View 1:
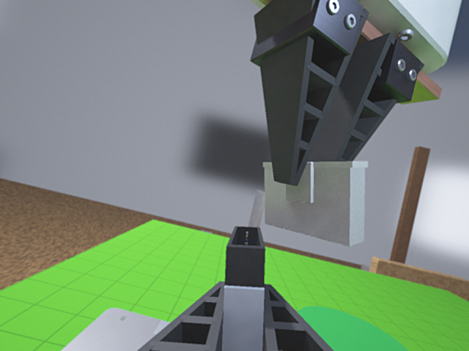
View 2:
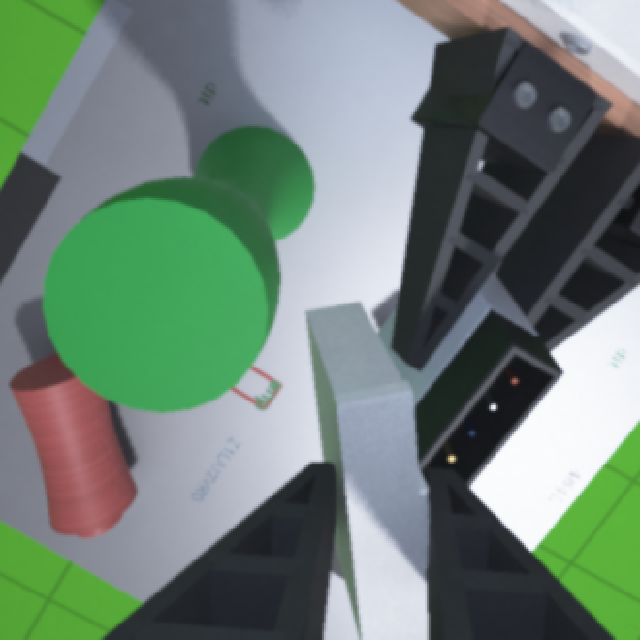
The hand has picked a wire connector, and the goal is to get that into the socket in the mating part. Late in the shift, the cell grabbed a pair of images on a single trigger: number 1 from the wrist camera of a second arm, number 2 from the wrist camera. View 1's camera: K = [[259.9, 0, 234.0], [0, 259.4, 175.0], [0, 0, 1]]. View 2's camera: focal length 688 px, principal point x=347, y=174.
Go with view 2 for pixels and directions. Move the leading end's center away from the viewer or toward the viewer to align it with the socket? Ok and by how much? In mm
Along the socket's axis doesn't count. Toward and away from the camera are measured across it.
away, 15.6 mm

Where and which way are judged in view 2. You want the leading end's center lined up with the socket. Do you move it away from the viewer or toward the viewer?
away

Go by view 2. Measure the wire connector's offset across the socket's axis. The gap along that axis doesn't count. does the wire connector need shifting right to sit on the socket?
yes

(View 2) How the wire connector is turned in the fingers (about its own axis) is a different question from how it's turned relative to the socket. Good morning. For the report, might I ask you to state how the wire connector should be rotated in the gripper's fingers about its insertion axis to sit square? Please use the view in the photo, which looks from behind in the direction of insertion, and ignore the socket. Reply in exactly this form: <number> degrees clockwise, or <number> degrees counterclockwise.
6 degrees clockwise

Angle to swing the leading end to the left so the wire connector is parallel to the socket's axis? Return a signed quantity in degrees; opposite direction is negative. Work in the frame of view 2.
-6

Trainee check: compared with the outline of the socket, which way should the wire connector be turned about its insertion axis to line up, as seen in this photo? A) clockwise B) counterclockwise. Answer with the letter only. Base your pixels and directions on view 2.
A

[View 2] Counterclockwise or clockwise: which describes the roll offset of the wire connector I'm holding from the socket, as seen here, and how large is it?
Counterclockwise, 39°.

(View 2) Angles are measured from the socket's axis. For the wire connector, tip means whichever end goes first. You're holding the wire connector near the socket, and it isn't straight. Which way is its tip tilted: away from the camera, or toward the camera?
away

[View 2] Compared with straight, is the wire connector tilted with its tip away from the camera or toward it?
It's tilted with its tip away from the camera.
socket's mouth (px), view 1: x=246, y=234
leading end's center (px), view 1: x=307, y=231
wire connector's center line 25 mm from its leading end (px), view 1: x=307, y=166
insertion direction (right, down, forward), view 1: [-0.04, 1.00, -0.06]
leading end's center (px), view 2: x=344, y=415
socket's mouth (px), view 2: x=464, y=452
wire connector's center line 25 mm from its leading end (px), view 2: x=384, y=530
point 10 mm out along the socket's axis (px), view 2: x=482, y=496
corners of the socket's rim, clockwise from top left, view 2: x=514, y=353, x=555, y=376, x=418, y=542, x=377, y=524
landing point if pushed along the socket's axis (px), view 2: x=343, y=409
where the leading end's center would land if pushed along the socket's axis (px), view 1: x=307, y=235

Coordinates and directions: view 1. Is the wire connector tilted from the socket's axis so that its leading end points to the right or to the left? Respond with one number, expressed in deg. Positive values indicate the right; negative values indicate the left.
2

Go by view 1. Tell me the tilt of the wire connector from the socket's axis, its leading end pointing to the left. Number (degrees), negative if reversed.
-2
